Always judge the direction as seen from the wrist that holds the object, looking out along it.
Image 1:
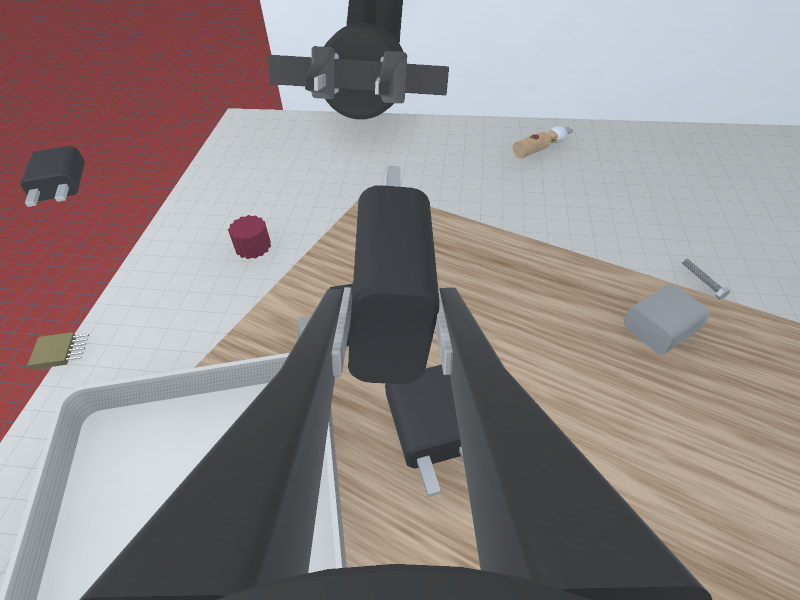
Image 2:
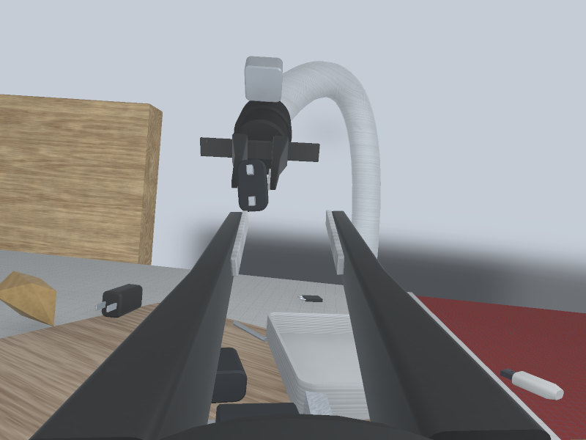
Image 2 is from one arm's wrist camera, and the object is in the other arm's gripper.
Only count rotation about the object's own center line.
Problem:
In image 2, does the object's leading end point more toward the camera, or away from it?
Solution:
Toward

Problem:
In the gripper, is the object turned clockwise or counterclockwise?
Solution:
Clockwise

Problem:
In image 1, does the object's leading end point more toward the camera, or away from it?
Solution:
Away
